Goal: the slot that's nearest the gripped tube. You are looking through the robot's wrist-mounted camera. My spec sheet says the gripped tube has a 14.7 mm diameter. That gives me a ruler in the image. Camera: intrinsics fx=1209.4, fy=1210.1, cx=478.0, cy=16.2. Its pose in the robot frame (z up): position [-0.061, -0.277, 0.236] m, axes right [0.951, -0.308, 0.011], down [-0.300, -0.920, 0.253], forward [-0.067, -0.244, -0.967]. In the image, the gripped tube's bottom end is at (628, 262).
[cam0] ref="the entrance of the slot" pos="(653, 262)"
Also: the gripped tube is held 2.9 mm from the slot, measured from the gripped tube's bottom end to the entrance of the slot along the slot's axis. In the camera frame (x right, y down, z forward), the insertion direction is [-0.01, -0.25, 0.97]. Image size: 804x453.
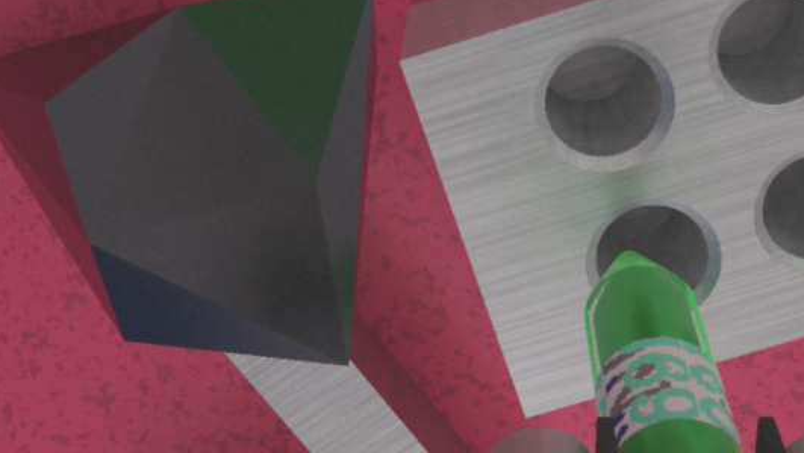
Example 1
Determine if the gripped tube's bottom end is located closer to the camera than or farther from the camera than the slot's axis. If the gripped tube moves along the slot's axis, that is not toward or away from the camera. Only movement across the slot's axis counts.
Closer

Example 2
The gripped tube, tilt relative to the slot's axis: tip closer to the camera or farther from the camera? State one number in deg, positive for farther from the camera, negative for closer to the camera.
-4.0

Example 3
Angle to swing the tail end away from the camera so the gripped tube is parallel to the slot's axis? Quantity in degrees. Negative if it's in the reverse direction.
-4.0

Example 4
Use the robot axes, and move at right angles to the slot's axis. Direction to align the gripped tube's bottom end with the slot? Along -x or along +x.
+x

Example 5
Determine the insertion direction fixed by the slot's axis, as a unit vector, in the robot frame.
[0.00, 0.00, -1.00]

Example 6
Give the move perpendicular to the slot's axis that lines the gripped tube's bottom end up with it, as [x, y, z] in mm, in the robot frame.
[3.3, -2.6, 0.0]

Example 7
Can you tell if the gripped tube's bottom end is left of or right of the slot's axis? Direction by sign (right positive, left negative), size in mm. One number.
-3

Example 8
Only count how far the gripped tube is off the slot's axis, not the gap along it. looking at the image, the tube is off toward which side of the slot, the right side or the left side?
the left side

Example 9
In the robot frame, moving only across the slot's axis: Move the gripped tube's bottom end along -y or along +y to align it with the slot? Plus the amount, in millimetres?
3 mm -y

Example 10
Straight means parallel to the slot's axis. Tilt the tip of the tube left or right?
Left

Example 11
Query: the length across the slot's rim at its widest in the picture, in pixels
114

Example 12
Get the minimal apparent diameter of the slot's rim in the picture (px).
103

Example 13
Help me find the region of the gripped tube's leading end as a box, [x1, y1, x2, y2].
[615, 250, 642, 273]

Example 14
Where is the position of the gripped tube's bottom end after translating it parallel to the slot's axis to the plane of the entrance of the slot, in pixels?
(626, 253)

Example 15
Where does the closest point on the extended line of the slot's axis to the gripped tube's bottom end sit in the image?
(656, 271)
